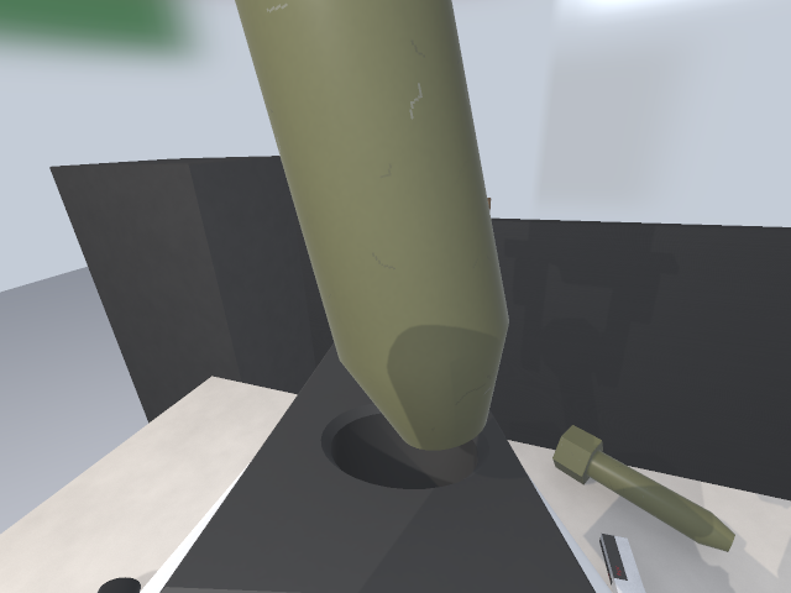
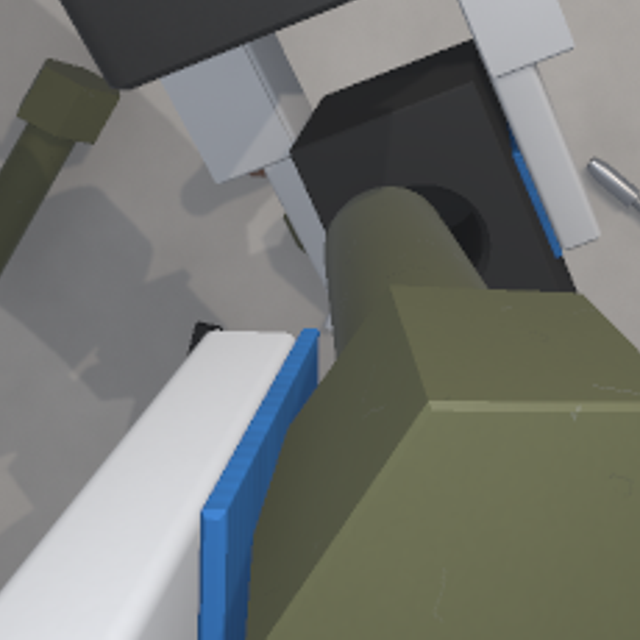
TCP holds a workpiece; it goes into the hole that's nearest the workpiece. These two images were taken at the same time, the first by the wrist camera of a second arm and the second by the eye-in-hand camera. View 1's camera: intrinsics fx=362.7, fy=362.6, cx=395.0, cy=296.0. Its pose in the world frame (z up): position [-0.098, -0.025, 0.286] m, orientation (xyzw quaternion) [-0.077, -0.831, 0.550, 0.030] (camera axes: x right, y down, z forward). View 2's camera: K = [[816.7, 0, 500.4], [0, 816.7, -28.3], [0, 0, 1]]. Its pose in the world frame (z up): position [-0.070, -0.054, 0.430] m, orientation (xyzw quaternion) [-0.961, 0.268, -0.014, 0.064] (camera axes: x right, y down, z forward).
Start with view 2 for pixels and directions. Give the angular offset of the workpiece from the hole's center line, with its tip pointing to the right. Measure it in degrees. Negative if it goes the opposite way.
-10
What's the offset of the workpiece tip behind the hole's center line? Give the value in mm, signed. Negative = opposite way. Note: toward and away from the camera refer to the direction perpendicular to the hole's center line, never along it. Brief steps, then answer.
View 2: tip at (378, 228), hole at (423, 247)
View 1: tip at (442, 421), hole at (404, 435)
Let g be the gap along the axis, d the offset away from view 2's camera, and s the offset to the right in view 2
s ≈ -10.8 mm
In view 2 it looks -2.9 mm out along the axis: 0.47 g + 0.88 d + 0.05 s = -2.9
In view 1 it looks 2.3 mm out along the axis: 0.88 g + 0.41 d + 0.24 s = 2.3
Solving: g = 9.1 mm, d = -7.5 mm
=> -7.5
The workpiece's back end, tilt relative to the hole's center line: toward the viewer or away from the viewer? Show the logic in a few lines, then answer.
Tip at (378, 228)
50 mm back along its center line: (410, 313)
If it were straight, that would be at (339, 375)
The difference has a component of 64.6 px toward the viewer
At about 5.79 px/mm, that's 64.6 / 5.79 = 11.2 mm
Its back end leans asin(11.2 / 50) = 13° that way, so its tip points away from the viewer
=> Toward
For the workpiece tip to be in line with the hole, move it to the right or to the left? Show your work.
Tip at (378, 228), hole at (423, 247)
Gap along the axis ≈ 9.0 mm
Pushed straight in, it lands at (383, 209)
Its miss has a component of 47.1 px to the left
Scale that way ≈ 4.35 px/mm
Offset = 47.1 / 4.35 = 10.8 mm
=> Right
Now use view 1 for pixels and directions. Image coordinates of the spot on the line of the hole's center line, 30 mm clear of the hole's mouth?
(412, 276)
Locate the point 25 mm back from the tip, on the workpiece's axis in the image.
(404, 262)
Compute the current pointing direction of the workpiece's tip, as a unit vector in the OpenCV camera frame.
[0.23, 0.95, 0.21]
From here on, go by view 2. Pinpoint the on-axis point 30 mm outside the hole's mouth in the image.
(413, 323)
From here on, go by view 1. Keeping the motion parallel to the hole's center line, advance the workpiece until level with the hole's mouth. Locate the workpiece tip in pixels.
(439, 476)
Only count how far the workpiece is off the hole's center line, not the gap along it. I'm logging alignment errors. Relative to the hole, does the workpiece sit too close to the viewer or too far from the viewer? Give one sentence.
It sits too close to the viewer.
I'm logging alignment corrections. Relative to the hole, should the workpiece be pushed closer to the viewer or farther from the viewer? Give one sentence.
It should be pushed farther from the viewer.
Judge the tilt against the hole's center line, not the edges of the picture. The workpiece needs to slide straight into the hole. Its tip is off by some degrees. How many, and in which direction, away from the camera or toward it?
7 degrees, away from the camera.
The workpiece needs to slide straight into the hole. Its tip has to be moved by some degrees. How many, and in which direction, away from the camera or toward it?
7 degrees, toward the camera.
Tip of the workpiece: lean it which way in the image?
Left
